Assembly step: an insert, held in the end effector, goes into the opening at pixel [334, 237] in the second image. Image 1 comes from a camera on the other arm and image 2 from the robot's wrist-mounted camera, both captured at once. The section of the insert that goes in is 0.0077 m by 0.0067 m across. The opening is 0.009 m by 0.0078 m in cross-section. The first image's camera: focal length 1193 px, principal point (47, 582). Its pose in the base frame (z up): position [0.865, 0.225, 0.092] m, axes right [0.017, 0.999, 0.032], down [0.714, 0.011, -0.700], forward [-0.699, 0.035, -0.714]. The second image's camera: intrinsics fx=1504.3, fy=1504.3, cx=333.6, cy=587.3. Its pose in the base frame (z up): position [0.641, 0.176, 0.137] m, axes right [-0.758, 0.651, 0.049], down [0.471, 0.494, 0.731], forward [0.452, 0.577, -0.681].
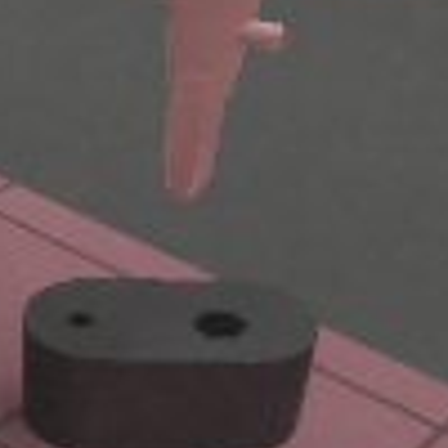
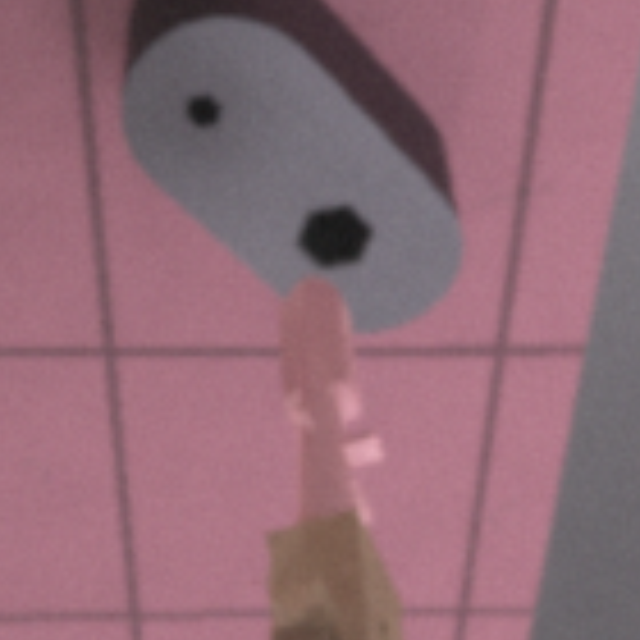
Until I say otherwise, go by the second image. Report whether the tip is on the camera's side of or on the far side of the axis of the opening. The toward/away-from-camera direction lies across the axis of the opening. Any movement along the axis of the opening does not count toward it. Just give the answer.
Camera's side
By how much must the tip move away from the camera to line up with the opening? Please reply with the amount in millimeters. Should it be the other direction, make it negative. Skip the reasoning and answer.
8
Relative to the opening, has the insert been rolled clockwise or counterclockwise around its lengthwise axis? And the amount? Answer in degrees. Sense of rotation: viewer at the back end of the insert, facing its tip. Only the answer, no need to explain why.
Clockwise, 22 degrees
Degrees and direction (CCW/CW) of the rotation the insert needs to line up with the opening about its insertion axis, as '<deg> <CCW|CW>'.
22 CCW
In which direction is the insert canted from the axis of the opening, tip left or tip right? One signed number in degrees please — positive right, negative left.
-1
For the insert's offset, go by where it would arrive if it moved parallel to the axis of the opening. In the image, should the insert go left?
No
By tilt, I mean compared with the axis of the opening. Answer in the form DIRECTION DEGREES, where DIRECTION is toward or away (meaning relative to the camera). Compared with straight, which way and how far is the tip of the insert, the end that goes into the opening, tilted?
toward 2
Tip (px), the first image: (182, 193)
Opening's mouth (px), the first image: (219, 323)
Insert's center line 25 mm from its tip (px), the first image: (209, 20)
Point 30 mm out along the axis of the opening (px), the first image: (248, 143)
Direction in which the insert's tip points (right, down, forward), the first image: [-0.06, 0.69, 0.72]
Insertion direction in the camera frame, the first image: [-0.03, 0.70, 0.71]
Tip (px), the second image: (312, 289)
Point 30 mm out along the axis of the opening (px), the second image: (348, 400)
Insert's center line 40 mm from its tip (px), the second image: (335, 570)
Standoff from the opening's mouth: 21 mm
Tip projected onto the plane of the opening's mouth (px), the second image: (305, 181)
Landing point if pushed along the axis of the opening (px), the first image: (168, 313)
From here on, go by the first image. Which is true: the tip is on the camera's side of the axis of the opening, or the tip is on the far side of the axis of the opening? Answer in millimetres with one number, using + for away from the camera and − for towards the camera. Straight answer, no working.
1
